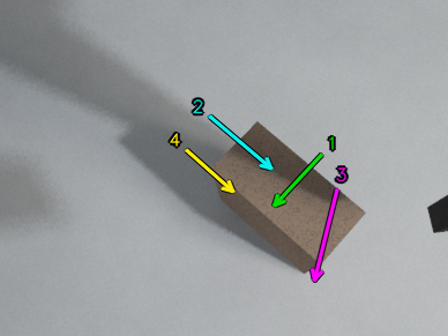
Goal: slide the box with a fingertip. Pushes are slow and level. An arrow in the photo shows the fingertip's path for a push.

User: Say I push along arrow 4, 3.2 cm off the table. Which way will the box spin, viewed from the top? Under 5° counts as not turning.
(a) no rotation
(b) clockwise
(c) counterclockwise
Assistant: c
